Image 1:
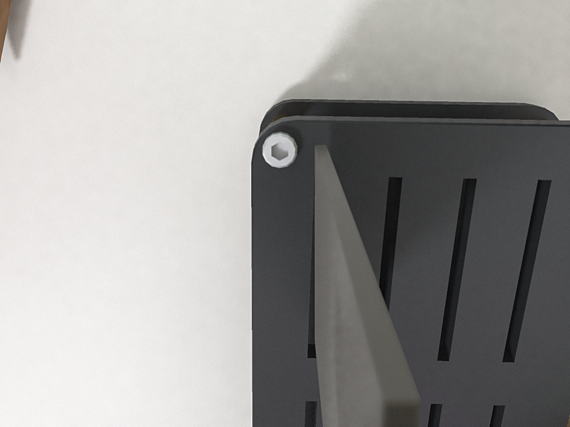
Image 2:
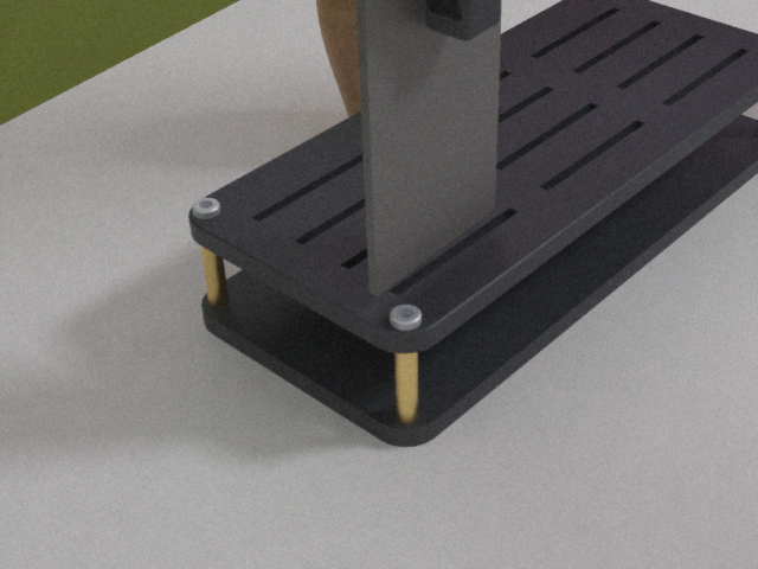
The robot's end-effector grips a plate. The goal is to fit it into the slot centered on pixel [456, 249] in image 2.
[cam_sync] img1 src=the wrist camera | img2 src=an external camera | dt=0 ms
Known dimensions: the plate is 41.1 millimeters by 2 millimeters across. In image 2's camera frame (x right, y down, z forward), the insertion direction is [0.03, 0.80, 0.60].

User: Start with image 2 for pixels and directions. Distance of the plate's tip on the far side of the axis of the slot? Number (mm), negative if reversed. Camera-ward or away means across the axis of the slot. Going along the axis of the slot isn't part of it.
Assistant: -5
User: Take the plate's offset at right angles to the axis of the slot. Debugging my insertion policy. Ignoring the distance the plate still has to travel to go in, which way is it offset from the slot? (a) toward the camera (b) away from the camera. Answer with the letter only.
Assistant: a
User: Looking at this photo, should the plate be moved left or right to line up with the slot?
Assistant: It should be moved right.
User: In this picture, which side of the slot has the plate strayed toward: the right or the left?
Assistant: It has strayed toward the left.
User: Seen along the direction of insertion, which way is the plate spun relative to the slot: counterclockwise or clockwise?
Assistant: It's spun counterclockwise.
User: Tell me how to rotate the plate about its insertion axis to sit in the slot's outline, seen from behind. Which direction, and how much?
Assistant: Clockwise, 2.2 degrees
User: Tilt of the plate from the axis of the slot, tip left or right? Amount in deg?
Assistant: 0.3° right
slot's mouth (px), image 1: (317, 273)
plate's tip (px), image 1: (319, 249)
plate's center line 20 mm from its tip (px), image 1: (328, 300)
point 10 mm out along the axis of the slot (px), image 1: (320, 297)
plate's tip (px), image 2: (435, 249)
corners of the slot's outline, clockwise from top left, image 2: (388, 290), (509, 207), (518, 211), (397, 295)
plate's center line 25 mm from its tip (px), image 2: (434, 149)
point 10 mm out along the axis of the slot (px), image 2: (456, 212)
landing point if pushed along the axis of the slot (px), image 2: (435, 264)
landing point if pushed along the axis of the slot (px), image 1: (318, 241)
